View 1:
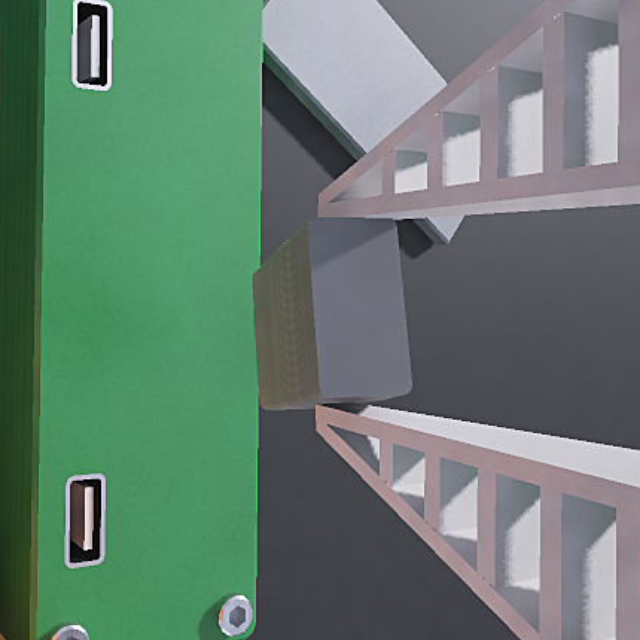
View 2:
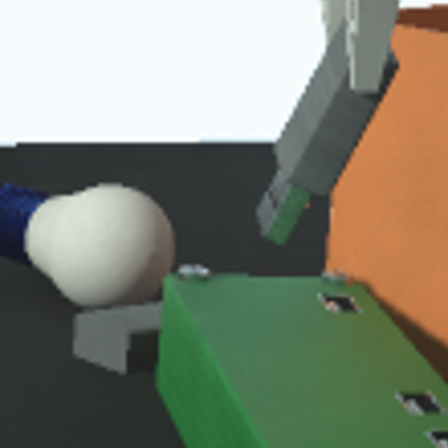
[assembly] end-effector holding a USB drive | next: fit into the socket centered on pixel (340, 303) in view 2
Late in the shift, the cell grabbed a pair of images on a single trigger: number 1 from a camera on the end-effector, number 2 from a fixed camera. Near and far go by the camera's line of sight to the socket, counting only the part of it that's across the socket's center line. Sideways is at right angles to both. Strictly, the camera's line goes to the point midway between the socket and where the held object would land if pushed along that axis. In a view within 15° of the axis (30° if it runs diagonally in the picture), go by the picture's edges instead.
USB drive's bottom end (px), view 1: (270,348)
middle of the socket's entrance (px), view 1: (85,520)
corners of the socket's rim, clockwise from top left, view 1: (70,480), (101,477), (100,559), (68,564)
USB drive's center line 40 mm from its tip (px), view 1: (357,305)
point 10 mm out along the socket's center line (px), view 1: (111,538)
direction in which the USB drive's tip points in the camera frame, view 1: [-0.07, 0.20, 0.98]
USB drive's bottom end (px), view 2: (269,229)
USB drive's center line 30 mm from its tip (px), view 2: (344,90)
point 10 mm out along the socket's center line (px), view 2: (343,254)
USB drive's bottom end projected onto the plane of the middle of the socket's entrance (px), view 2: (261,335)
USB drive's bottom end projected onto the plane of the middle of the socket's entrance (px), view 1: (201,339)
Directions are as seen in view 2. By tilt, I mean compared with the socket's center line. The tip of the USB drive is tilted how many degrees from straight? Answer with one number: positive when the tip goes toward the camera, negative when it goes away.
-7°
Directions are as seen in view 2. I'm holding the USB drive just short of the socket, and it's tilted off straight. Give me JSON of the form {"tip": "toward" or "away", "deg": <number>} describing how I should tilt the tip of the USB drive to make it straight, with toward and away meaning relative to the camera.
{"tip": "toward", "deg": 7}
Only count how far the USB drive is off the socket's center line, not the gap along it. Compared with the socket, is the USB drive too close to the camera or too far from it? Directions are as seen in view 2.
Too close
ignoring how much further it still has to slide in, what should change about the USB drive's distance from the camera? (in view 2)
make it farther
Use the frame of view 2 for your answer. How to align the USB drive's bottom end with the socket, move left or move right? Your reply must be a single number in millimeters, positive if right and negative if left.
+14
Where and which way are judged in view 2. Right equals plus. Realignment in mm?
14 mm
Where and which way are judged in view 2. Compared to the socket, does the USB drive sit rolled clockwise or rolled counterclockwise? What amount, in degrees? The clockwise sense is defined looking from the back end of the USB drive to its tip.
0 degrees
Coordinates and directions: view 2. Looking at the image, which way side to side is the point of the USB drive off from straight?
Left
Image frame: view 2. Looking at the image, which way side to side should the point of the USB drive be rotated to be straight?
Right
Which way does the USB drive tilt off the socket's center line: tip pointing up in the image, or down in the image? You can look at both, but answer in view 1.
down
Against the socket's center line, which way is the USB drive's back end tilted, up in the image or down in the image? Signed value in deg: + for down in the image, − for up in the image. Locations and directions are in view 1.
-2
